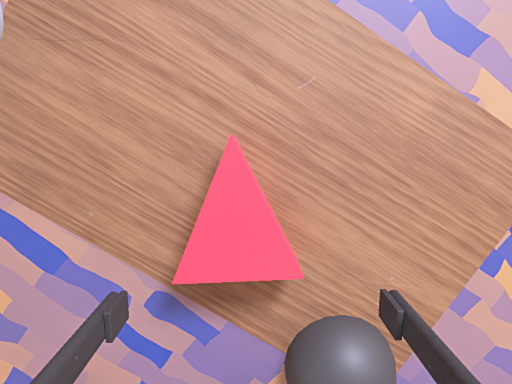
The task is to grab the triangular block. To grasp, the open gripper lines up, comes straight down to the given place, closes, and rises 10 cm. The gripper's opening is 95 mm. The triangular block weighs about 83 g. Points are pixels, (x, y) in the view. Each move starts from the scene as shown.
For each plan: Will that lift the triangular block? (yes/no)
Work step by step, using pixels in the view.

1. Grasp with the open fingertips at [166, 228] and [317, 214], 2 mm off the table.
Way in: clear.
The fingers overlap it by 28 mm from their tips.
Width at the pads: 53 mm
Once gripped, the pads press on it about 25° from head-on.
Weight: about 83 g
Center of mass: [236, 227], 1 mm horizontally from the middle of where it's gripped
The pads can hold that.
Answer: yes

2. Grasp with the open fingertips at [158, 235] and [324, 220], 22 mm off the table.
Way in: clear.
The fingers overlap it by 9 mm from their tips.
Width at the pads: 52 mm
Once gripped, the pads press on it about 25° from head-on.
Weight: about 83 g
Center of mass: [236, 227], 1 mm horizontally from the middle of where it's gripped
The pads can hold that.
Answer: yes

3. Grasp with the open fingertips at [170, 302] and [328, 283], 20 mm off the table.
Way in: clear.
Between the pads: nothing. They close 4 mm to the side of it.
Answer: no

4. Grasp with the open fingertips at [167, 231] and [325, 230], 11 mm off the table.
Way in: clear.
The fingers overlap it by 19 mm from their tips.
Width at the pads: 57 mm
Once gripped, the pads press on it about 25° from head-on.
Weight: about 83 g
Center of mass: [236, 227], 3 mm horizontally from the middle of where it's gripped
The pads can hold that.
Answer: yes

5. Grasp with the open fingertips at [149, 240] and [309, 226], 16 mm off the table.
Way in: clear.
The fingers overlap it by 15 mm from their tips.
Width at the pads: 57 mm
Once gripped, the pads press on it about 25° from head-on.
Weight: about 83 g
Center of mass: [236, 227], 3 mm horizontally from the middle of where it's gripped
The pads can hold that.
Answer: yes

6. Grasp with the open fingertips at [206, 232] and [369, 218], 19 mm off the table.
Way in: a finger hits the triangular block at [200, 248].
Answer: no
